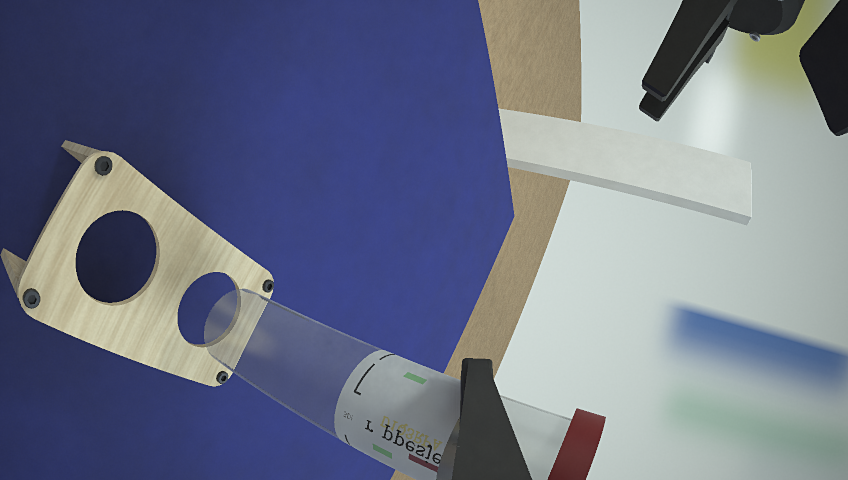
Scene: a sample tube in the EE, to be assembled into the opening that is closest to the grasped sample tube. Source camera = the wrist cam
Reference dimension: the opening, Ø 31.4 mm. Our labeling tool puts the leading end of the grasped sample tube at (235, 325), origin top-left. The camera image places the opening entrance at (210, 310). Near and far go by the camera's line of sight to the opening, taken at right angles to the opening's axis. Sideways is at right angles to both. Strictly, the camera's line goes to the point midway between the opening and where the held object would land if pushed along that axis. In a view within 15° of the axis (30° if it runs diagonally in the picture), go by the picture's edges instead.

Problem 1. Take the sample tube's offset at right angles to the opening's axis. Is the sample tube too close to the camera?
Yes.
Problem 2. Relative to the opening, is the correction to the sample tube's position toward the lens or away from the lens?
Away from the lens
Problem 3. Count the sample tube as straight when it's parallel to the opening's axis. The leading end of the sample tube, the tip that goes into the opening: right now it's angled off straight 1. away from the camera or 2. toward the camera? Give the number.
1
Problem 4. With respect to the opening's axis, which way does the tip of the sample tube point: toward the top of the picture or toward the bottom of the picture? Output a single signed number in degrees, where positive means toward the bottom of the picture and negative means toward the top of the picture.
+1
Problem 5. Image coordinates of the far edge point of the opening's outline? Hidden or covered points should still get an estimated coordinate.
(234, 325)
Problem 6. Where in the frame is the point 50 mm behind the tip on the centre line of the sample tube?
(343, 385)
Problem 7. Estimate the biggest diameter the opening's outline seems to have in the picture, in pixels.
79 px
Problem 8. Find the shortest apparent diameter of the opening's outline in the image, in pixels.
59 px
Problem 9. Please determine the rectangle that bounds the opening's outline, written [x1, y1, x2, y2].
[177, 271, 241, 347]
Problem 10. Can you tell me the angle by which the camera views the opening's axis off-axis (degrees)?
42°
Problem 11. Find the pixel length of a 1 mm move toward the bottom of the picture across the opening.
2.5
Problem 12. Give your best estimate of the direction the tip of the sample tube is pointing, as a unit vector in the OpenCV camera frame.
[-0.86, -0.22, 0.46]
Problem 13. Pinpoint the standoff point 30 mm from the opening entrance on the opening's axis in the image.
(259, 340)
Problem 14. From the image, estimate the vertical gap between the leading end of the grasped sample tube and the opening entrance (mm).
21.4 mm
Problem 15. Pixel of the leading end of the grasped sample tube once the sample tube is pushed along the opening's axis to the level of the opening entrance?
(201, 304)
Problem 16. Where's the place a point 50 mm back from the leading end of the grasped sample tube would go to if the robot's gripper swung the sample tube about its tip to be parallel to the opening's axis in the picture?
(345, 388)
